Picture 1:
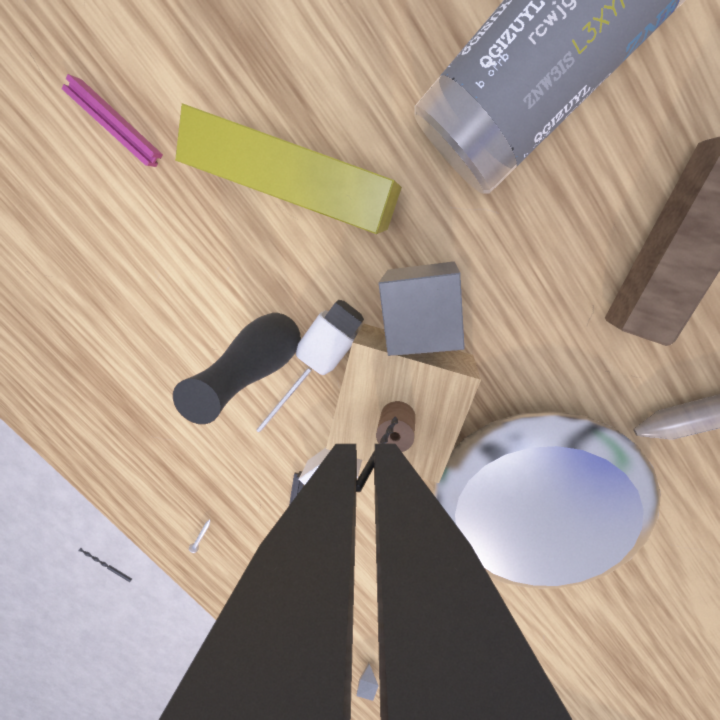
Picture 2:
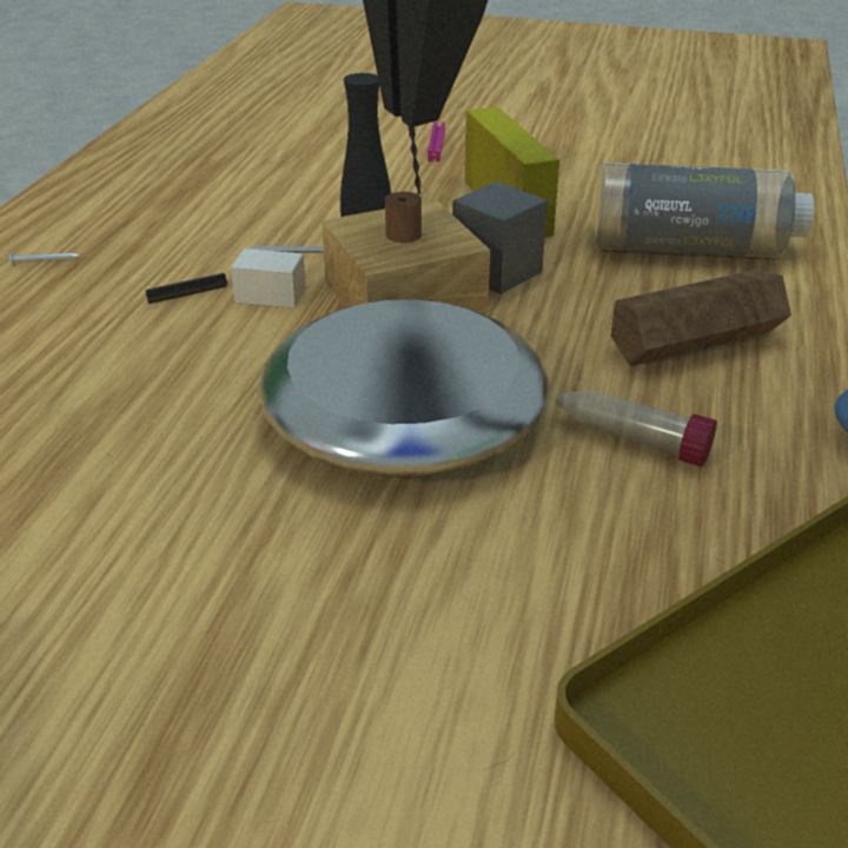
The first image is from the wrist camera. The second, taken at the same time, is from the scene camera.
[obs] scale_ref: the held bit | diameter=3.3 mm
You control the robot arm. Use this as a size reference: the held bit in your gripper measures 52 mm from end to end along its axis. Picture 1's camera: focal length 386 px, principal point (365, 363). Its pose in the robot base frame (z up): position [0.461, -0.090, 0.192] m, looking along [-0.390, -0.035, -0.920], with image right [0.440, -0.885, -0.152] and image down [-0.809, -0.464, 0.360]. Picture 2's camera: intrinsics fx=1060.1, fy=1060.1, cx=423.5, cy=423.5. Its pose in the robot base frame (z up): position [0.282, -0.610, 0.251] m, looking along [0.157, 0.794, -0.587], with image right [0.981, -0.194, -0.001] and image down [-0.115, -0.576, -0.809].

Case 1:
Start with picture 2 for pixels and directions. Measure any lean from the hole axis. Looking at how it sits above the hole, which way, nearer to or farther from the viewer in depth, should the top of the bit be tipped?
Toward the viewer

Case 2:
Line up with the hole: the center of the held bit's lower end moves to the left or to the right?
left

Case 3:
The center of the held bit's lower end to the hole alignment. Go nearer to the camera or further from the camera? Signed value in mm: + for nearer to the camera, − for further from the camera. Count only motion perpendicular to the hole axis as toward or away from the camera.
5

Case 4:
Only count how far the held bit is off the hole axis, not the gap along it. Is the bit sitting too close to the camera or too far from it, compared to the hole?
Too far
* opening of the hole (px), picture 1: (394, 436)
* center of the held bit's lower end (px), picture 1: (396, 419)
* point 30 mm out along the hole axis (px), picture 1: (388, 476)
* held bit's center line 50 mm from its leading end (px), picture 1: (359, 485)
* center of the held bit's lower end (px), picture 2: (419, 193)
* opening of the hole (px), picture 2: (403, 199)
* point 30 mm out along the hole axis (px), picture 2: (402, 140)
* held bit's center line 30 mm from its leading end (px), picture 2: (412, 133)
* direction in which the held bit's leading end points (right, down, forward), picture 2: [0.11, 0.88, 0.46]
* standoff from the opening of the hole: 0 mm
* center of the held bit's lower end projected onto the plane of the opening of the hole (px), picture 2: (419, 194)
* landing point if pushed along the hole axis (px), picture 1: (396, 419)
